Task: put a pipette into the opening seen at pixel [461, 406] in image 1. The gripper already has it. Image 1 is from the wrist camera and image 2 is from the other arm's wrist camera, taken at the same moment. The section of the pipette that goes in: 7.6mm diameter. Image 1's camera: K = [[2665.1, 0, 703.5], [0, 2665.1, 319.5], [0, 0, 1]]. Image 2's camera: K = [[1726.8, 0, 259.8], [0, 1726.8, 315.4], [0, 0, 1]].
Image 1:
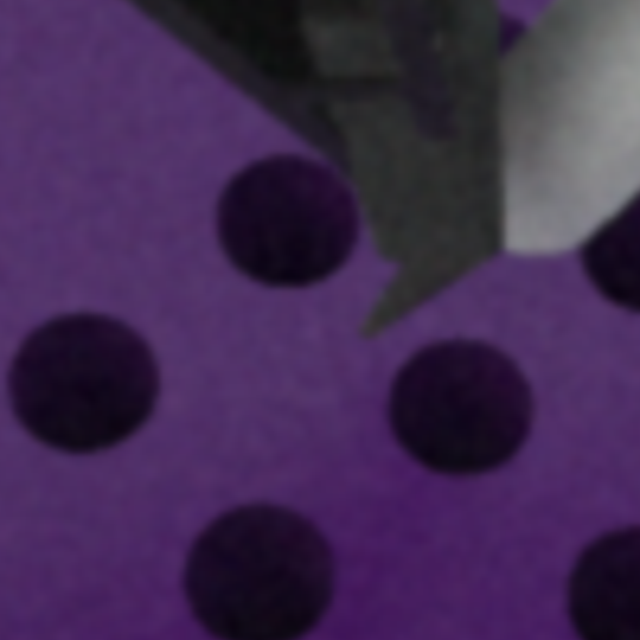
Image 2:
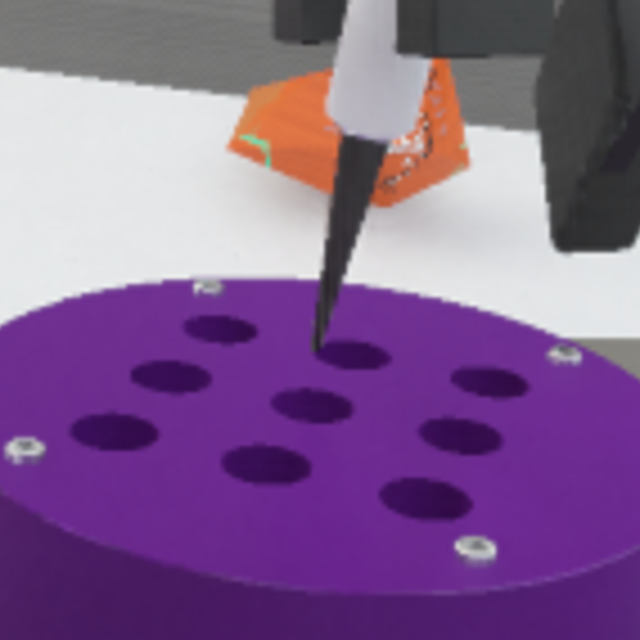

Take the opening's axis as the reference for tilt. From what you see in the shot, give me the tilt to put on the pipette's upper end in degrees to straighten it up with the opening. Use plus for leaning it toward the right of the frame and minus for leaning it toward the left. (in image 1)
-14.1°
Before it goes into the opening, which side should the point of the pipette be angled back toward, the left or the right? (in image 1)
It should be angled back toward the right.
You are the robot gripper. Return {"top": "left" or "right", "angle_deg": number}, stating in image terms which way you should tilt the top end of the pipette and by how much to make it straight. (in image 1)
{"top": "left", "angle_deg": 14.1}
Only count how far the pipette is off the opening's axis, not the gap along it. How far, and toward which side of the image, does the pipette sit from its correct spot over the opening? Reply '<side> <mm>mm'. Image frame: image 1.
left 8.9mm
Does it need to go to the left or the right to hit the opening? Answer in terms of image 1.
right
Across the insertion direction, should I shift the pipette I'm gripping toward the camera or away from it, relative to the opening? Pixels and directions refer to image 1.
I should shift it toward the camera.
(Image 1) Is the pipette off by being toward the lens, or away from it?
Away from the lens, 3.6 mm.
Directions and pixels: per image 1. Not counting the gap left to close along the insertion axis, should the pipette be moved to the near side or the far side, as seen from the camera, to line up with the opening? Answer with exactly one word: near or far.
near
